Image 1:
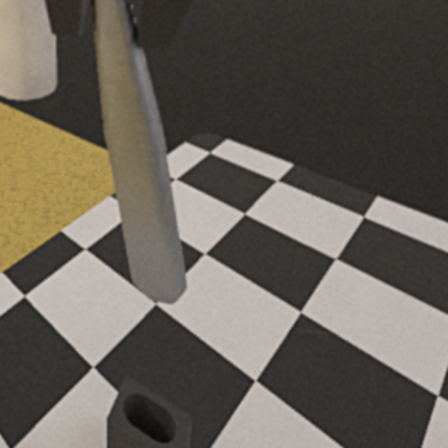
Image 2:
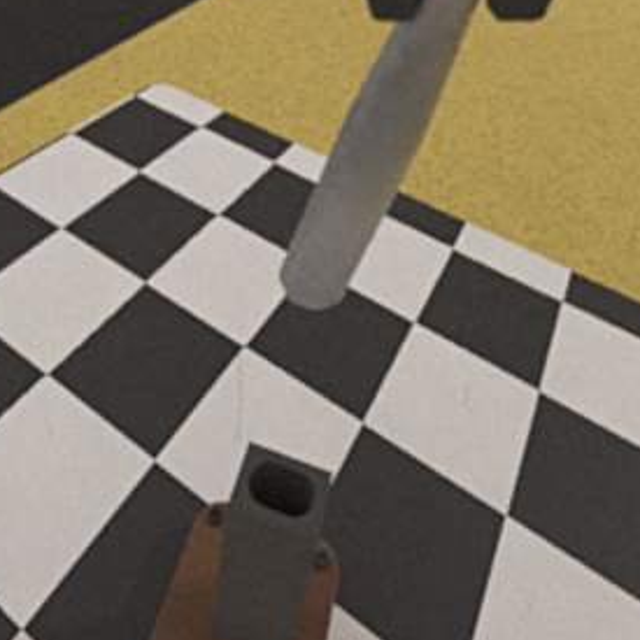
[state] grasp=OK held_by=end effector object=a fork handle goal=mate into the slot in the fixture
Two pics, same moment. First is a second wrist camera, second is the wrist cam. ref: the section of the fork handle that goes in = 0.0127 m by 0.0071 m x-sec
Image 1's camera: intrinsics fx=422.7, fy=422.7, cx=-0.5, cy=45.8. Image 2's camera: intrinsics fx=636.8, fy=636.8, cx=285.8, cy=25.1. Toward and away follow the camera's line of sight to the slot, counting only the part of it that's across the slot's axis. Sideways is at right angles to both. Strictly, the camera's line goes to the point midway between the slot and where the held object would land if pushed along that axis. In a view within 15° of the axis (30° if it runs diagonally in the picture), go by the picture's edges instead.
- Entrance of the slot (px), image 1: (149, 417)
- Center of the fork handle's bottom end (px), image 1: (161, 295)
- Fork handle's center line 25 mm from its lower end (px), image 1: (145, 204)
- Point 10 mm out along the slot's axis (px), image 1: (150, 394)
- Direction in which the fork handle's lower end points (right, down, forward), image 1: [0.22, 0.95, 0.20]
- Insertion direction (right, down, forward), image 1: [0.09, 0.94, 0.33]
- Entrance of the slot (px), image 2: (281, 488)
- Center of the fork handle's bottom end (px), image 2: (304, 296)
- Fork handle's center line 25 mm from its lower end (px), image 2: (347, 206)
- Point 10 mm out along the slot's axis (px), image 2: (286, 461)
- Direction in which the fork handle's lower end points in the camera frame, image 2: [-0.28, 0.83, 0.49]
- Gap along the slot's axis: 54.6 mm
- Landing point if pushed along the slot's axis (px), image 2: (275, 464)
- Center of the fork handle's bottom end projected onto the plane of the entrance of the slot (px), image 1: (153, 437)
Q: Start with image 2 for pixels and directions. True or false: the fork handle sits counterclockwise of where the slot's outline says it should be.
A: True.
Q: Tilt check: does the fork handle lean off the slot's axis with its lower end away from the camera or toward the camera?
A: Away
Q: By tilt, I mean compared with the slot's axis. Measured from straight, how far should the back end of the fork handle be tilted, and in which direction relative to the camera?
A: 2°, away from the camera
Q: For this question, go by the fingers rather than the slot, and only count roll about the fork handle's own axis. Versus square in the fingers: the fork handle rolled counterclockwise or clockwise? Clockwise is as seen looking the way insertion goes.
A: Clockwise
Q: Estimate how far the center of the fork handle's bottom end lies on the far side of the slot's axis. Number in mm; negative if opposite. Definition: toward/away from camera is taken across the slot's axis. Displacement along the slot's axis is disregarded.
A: 4.6
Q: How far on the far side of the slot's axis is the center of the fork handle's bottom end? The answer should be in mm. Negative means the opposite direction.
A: 4.6
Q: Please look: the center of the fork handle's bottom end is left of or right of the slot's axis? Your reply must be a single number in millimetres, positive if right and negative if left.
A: -2.2
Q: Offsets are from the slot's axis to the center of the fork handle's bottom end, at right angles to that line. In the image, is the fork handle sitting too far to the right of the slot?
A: No
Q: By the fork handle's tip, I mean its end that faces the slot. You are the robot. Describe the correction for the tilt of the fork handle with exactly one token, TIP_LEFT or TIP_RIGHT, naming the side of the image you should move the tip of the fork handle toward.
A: TIP_RIGHT
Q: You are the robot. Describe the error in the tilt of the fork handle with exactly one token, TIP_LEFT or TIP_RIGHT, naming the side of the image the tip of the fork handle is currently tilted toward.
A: TIP_LEFT
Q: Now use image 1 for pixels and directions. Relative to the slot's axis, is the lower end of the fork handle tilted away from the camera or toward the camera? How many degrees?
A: 4° toward
